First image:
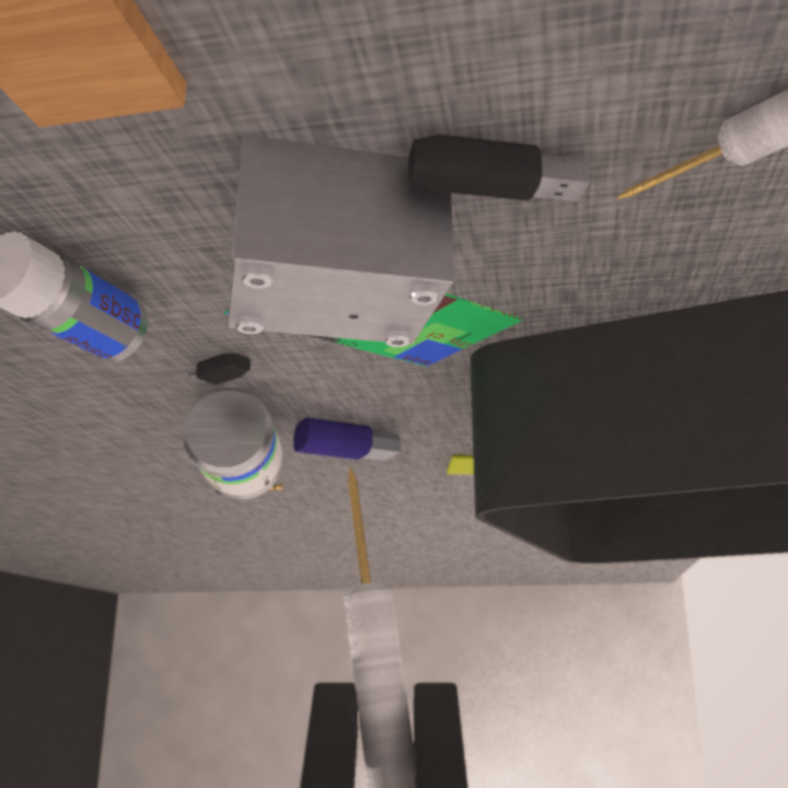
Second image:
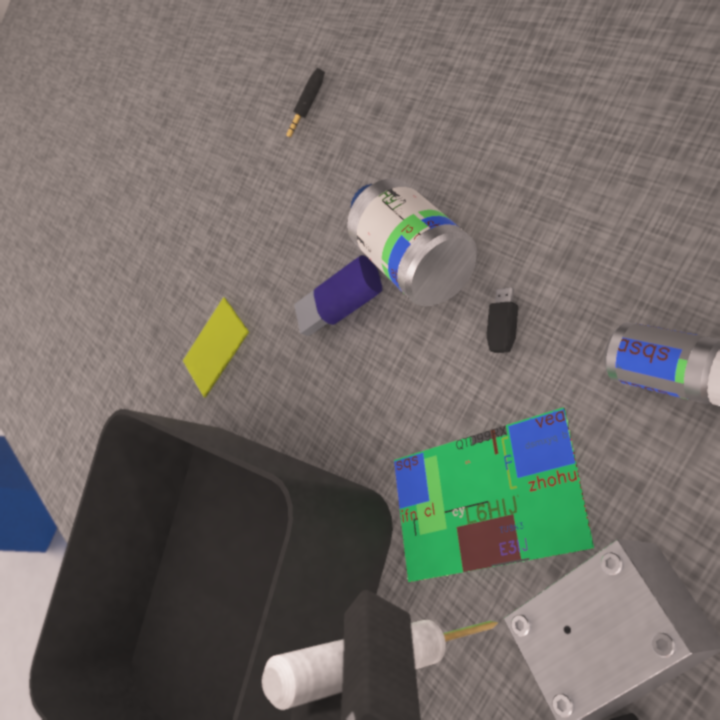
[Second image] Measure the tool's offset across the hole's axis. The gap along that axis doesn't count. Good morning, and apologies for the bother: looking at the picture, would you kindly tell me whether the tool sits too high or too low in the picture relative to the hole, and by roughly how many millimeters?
Too high, by 3 mm

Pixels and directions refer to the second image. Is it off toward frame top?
Yes

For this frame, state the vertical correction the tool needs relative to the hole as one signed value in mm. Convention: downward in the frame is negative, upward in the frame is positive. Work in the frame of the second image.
-3 mm

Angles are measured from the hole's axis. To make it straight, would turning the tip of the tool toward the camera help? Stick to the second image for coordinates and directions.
No

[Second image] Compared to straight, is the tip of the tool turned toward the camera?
Yes

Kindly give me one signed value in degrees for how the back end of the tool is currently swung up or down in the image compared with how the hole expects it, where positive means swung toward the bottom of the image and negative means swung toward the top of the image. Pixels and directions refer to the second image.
+7°

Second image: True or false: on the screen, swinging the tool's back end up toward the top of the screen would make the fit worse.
False

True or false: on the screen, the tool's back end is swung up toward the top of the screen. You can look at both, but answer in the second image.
False

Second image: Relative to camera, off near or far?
Far
